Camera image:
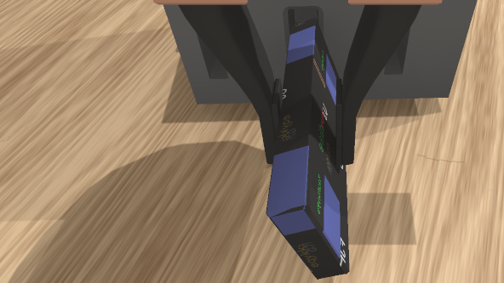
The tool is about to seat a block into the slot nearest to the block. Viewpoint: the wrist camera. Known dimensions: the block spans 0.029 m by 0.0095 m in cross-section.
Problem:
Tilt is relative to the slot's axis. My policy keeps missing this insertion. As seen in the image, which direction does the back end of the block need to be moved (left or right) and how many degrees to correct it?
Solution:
Right, 3 degrees
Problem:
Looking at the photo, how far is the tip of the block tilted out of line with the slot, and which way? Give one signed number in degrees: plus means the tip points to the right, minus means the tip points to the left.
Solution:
3°
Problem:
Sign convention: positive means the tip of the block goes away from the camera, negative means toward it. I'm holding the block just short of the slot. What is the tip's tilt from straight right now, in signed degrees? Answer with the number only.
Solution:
4
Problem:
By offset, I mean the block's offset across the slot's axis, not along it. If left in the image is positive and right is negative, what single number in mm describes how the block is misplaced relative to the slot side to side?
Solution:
-4.9 mm
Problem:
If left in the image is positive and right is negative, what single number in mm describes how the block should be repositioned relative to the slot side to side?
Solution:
+4.9 mm
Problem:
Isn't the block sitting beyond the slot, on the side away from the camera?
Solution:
Yes
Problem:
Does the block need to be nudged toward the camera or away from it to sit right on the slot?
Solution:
Toward it
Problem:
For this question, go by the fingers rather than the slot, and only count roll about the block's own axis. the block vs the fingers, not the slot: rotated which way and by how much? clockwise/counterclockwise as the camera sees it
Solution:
counterclockwise, 20°
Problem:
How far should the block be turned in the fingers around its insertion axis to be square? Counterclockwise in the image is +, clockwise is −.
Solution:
-20°
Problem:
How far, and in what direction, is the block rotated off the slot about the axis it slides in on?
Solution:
20 degrees counterclockwise
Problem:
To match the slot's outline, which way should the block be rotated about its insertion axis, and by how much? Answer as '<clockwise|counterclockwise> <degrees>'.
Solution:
clockwise 20
